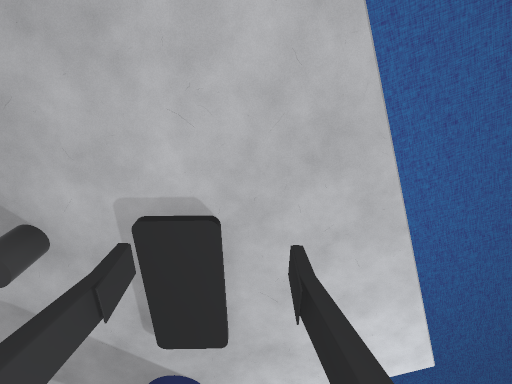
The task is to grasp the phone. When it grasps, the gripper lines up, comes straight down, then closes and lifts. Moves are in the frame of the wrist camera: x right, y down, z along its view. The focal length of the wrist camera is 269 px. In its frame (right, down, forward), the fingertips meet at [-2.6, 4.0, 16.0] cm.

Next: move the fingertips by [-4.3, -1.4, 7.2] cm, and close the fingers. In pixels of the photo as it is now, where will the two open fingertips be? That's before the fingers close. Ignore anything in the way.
[121, 221] and [229, 222]

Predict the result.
It's held firmly, and lifts cleanly.
